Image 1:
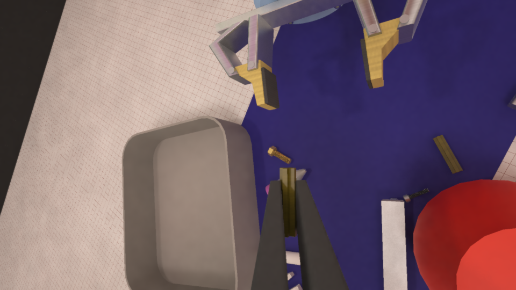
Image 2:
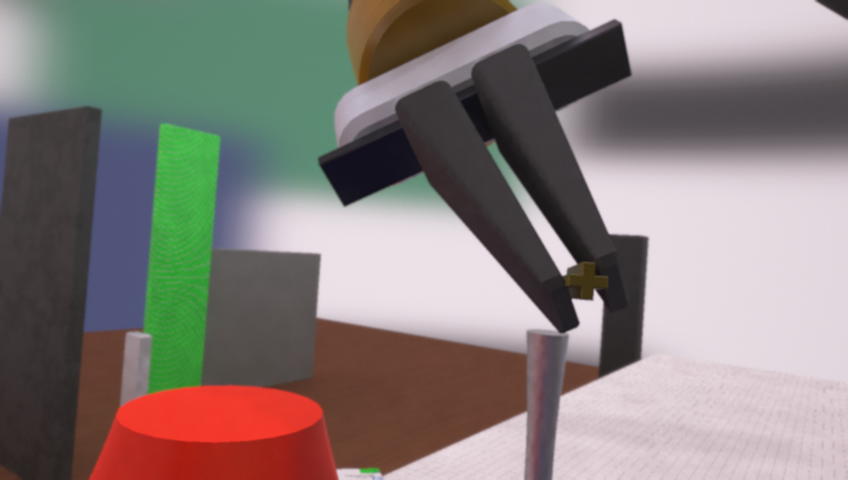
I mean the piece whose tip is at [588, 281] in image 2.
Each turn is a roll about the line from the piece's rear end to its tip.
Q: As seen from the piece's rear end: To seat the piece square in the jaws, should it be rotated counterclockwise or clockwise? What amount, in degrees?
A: Clockwise, 28 deg
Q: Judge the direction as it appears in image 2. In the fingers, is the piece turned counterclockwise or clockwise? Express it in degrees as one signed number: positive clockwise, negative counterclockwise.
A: +28
